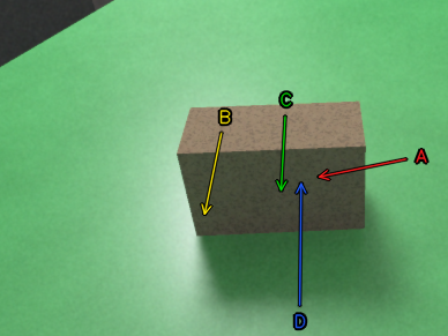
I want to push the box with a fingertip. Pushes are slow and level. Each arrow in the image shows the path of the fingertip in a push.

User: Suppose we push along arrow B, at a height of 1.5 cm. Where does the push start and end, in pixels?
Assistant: From (221, 132) to (204, 214)

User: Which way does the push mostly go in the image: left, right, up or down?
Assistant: down

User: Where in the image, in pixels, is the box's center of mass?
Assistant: (278, 168)

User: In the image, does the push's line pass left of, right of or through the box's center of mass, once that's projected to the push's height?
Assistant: Left of it

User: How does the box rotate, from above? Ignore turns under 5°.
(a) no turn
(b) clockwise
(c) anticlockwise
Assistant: c
